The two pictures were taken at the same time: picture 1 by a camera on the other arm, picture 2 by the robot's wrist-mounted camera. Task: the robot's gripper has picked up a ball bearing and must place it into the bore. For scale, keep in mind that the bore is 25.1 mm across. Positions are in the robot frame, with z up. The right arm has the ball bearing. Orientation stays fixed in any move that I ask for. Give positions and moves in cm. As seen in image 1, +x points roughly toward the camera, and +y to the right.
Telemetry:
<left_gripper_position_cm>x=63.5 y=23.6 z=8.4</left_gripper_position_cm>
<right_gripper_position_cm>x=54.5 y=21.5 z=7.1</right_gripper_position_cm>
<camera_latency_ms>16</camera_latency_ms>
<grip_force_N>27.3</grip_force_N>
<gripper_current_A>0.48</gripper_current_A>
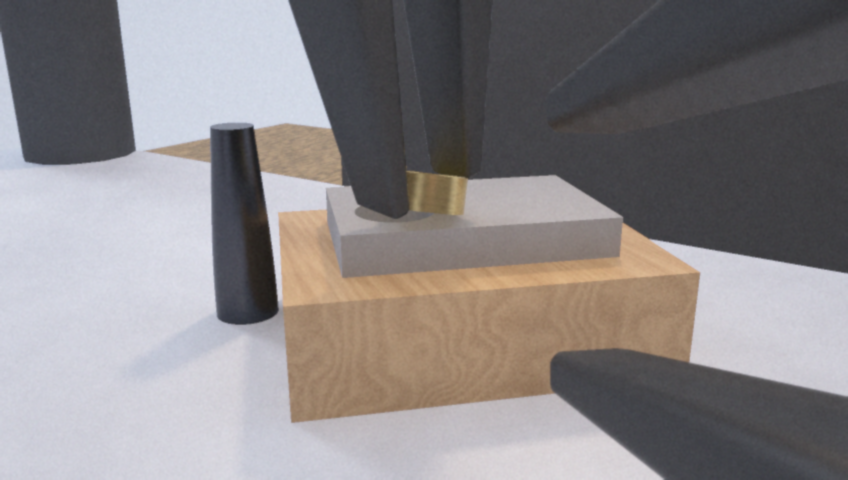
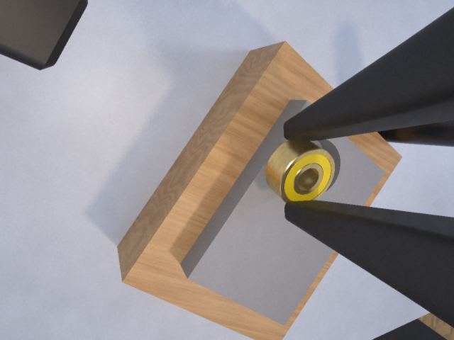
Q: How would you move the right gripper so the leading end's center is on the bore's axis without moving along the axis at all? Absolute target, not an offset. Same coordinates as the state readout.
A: x=53.3 y=20.7 z=7.1

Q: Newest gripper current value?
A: 0.48 A
